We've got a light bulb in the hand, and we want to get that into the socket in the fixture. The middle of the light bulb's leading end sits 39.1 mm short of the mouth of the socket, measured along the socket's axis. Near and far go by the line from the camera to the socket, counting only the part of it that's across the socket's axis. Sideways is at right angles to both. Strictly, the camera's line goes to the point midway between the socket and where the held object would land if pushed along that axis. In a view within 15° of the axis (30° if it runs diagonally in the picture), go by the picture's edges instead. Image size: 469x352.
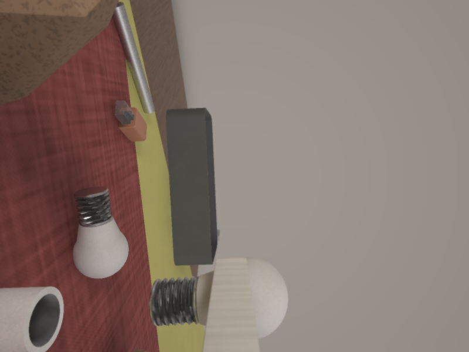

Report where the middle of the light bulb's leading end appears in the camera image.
(156, 301)
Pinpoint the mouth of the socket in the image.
(45, 319)
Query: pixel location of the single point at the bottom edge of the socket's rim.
(40, 346)
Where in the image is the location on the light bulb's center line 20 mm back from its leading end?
(208, 298)
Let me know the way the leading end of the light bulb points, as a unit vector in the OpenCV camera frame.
[-0.99, 0.08, 0.06]
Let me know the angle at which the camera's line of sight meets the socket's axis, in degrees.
59
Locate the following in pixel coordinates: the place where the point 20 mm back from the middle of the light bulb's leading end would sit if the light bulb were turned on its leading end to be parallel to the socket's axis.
(209, 300)
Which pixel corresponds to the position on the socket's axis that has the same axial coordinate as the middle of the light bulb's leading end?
(152, 316)
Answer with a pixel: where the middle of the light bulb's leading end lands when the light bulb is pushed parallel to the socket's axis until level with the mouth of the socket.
(53, 305)
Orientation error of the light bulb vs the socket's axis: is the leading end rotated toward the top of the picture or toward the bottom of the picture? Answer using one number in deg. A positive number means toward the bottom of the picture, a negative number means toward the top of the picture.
1
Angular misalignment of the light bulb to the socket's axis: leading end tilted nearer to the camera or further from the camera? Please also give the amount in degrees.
3 degrees further
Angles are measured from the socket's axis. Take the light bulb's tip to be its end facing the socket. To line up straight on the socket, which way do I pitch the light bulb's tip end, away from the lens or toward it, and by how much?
Toward the lens, 3°
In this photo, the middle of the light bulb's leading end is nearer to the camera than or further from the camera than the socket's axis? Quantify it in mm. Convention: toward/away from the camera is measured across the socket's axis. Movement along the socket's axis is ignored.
3 mm further
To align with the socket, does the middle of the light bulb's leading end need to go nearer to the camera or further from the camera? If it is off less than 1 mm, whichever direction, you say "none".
Nearer
